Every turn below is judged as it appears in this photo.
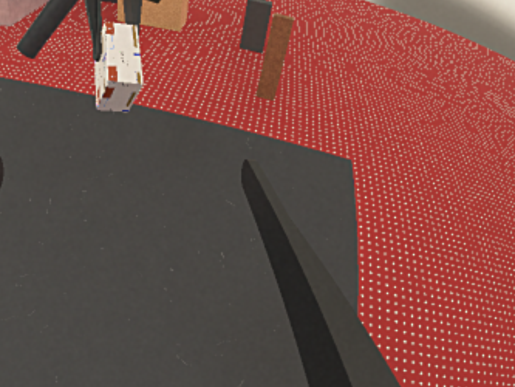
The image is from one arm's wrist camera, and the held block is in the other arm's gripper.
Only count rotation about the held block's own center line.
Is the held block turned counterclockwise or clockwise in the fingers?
counterclockwise
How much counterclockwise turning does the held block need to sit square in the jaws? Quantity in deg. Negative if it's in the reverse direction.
-9
